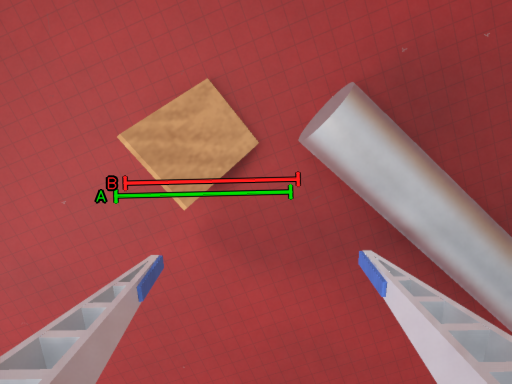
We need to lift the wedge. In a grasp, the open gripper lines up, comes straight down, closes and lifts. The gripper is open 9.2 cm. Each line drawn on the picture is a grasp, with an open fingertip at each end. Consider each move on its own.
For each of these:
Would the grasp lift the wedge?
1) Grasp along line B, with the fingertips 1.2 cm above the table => No.
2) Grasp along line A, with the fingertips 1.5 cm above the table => No.
